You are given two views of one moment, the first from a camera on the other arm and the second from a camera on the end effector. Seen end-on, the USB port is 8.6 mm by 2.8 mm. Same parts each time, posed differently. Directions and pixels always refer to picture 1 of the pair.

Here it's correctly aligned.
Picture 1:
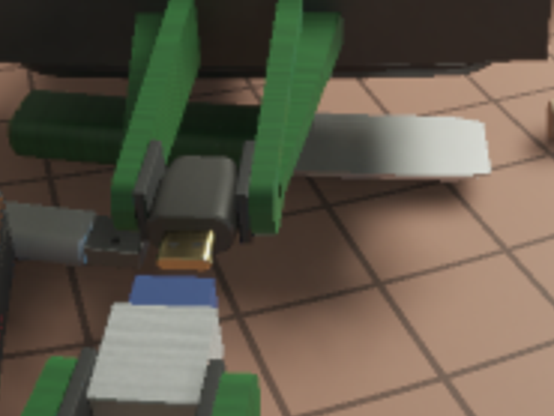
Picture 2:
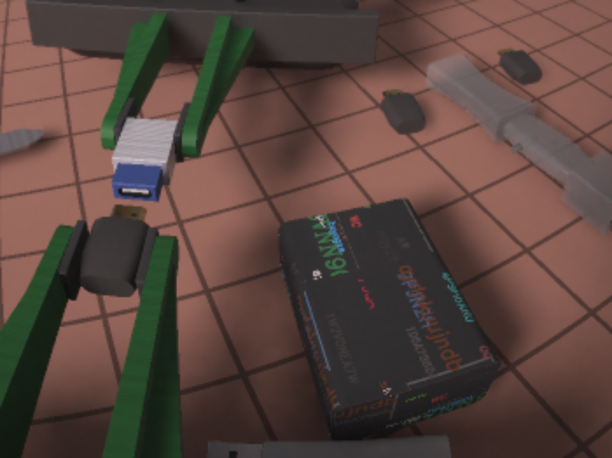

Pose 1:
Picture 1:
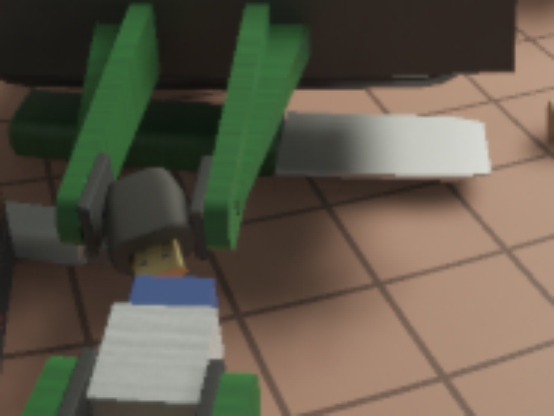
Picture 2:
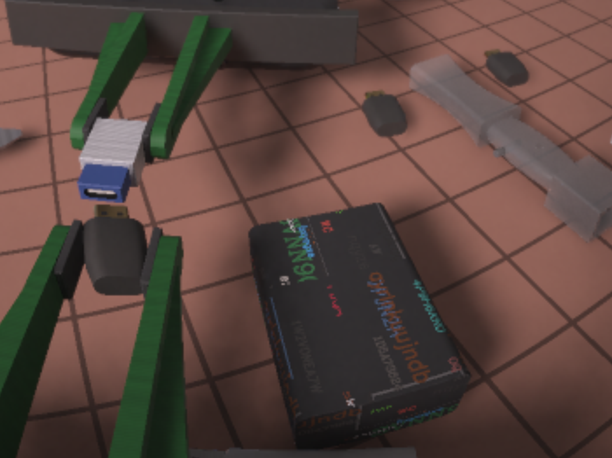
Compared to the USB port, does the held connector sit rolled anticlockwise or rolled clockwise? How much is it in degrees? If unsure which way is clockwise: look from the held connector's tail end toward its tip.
clockwise, 14°

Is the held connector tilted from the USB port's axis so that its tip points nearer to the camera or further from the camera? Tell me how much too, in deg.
nearer, 6°

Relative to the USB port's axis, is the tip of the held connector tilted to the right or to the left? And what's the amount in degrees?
right, 17°

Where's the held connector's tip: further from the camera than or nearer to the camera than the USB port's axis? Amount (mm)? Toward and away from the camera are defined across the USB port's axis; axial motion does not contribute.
further, 2.0 mm

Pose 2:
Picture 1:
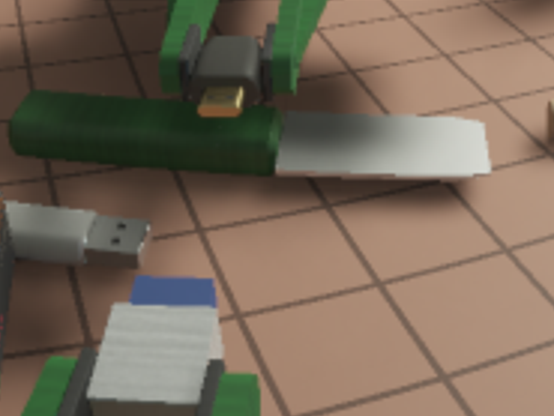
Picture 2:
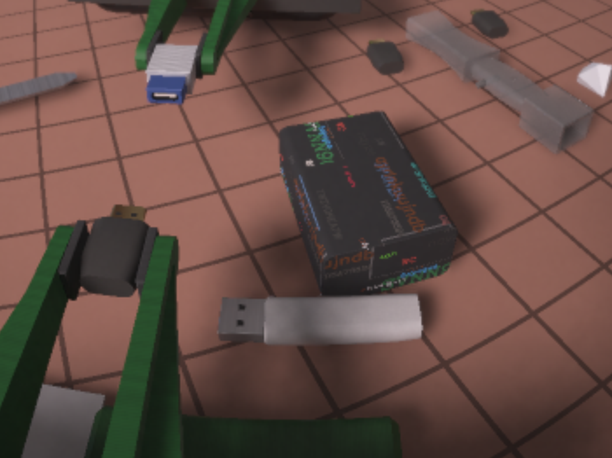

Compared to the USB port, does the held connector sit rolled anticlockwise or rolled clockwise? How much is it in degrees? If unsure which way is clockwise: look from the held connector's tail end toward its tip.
0°

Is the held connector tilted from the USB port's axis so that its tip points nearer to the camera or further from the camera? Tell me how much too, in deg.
0°

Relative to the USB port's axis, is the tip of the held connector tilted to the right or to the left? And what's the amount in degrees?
0°

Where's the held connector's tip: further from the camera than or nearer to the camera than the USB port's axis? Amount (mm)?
0.0 mm

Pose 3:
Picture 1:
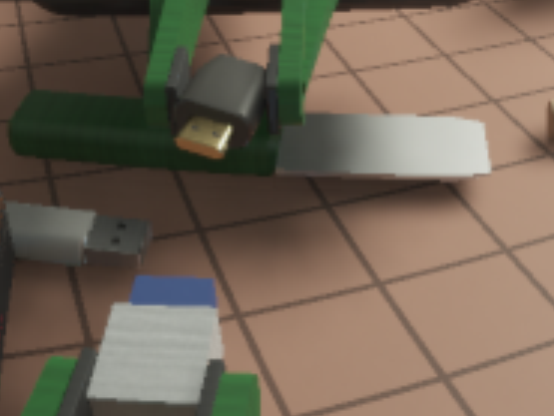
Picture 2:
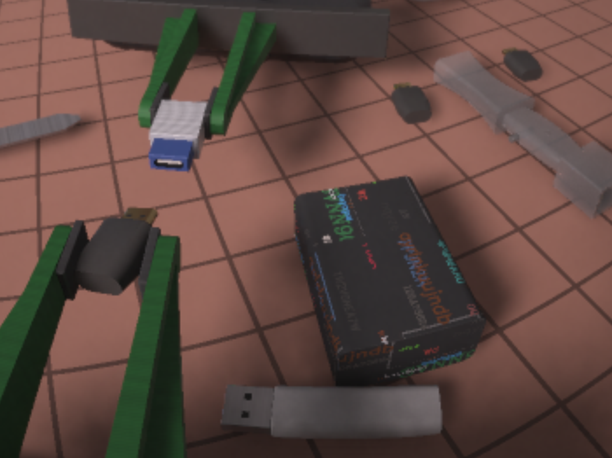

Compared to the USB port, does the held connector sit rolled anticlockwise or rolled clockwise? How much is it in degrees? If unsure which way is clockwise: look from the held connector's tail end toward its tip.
anticlockwise, 13°

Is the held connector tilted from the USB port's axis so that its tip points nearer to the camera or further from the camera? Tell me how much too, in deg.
further, 4°

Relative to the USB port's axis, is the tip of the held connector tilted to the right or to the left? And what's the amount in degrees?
left, 9°

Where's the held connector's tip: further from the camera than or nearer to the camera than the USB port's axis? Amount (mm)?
nearer, 6.7 mm

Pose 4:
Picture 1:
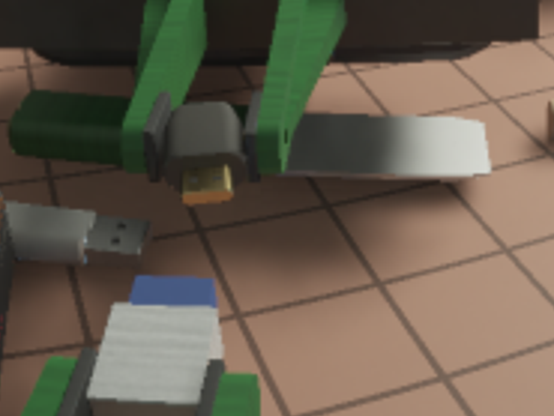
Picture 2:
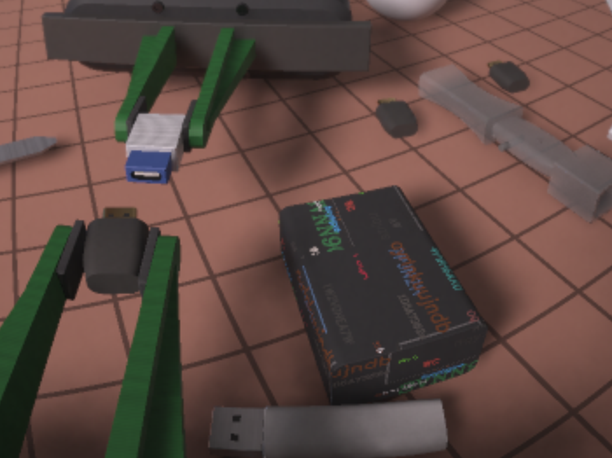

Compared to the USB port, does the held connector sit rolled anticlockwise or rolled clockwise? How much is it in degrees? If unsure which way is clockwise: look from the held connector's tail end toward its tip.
clockwise, 1°

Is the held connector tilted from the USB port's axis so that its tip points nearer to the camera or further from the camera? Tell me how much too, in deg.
nearer, 3°

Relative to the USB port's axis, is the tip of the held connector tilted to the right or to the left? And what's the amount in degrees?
right, 9°

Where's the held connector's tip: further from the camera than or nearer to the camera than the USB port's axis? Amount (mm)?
nearer, 3.6 mm
